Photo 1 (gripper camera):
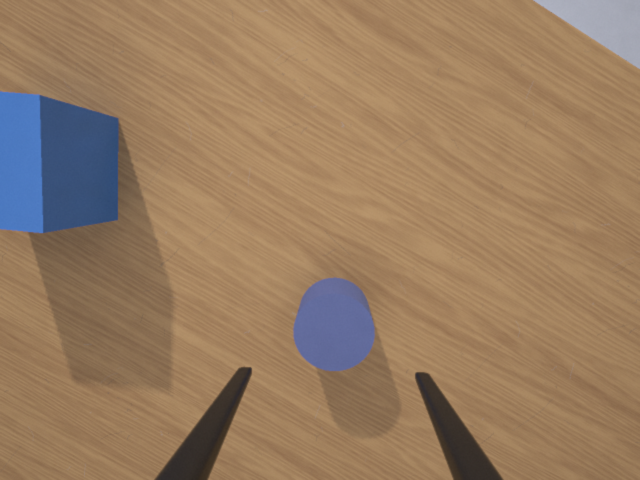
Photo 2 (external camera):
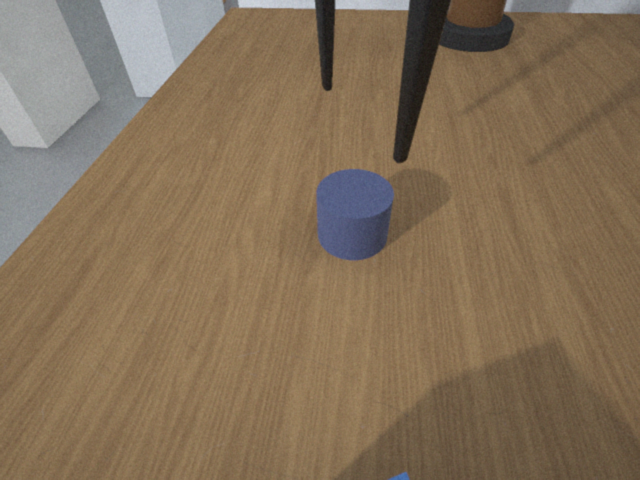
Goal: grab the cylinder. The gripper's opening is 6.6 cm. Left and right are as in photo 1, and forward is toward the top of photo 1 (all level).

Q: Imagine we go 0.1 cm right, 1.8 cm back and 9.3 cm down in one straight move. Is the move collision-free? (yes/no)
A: no
